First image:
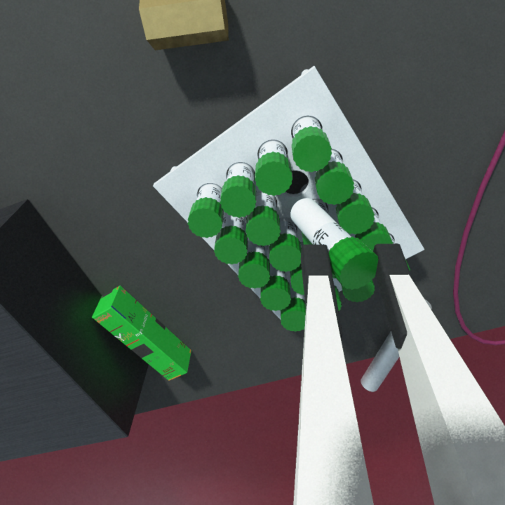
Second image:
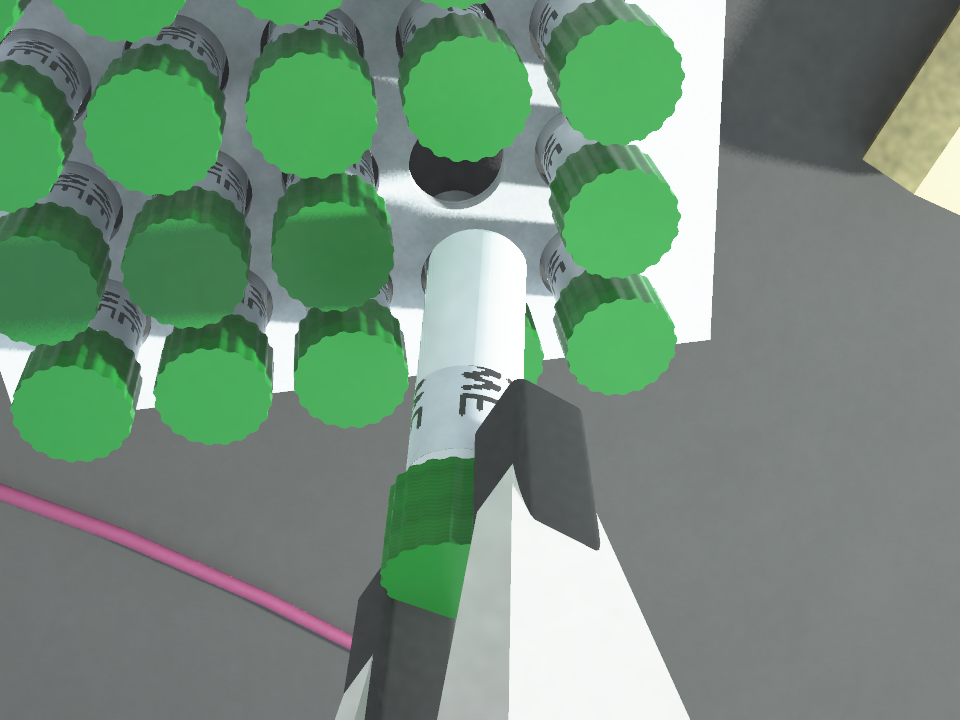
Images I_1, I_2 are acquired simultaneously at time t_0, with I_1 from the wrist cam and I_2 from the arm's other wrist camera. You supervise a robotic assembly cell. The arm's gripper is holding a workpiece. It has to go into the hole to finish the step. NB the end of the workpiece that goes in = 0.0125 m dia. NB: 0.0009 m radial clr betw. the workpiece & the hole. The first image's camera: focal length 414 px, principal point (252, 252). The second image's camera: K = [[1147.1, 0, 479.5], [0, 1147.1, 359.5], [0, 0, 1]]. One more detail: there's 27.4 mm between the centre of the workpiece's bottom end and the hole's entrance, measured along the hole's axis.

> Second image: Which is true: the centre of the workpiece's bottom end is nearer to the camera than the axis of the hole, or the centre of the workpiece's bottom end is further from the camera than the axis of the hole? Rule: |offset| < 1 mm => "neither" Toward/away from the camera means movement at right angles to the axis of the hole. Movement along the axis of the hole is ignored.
further

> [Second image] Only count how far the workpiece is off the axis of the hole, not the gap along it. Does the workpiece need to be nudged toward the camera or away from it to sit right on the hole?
Toward it

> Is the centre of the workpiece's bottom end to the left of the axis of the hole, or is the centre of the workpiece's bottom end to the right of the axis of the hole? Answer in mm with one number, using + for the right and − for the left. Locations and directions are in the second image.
-1

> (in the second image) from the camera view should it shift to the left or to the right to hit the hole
to the right

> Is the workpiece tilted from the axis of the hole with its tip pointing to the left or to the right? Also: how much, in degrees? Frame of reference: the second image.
right, 13 degrees

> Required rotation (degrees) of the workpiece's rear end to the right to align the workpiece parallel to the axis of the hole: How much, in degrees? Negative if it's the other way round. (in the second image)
13

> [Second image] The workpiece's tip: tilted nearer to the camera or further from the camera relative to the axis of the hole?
nearer

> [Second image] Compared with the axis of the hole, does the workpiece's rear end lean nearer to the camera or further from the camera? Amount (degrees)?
further, 16 degrees
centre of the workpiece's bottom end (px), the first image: (303, 210)
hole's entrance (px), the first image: (294, 183)
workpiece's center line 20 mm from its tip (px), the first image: (324, 233)
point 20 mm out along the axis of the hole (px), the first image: (297, 204)
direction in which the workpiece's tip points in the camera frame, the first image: [-0.32, -0.53, 0.78]
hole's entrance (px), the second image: (457, 165)
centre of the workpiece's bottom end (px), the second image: (477, 261)
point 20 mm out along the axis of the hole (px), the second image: (473, 221)
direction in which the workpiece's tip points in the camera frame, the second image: [0.05, -0.76, 0.65]
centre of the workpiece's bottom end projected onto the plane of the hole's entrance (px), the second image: (455, 179)
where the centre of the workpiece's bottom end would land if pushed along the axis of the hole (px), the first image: (298, 182)
